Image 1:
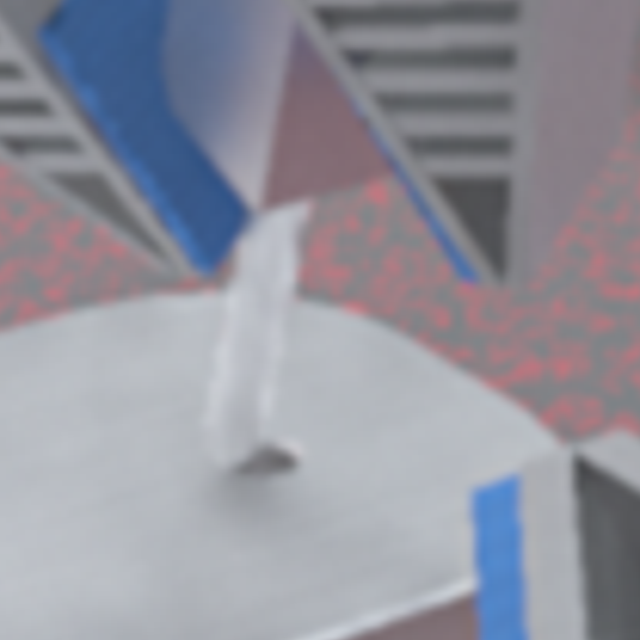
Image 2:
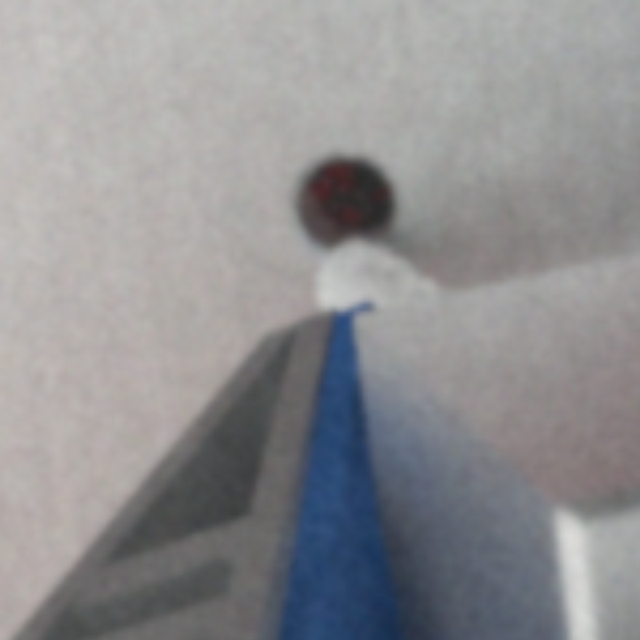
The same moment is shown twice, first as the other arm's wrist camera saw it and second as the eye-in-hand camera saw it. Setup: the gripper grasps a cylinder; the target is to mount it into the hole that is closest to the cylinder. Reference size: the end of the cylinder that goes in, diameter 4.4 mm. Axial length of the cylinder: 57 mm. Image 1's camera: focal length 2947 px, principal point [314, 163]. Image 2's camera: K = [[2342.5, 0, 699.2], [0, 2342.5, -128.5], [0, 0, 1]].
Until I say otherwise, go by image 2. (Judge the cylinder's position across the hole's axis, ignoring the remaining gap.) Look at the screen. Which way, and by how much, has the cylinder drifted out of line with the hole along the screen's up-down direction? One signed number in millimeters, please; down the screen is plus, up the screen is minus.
+3.2 mm
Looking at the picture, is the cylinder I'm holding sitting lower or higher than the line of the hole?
lower
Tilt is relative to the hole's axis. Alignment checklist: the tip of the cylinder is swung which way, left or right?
left
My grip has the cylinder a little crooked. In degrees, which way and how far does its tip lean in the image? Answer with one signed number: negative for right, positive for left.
20°
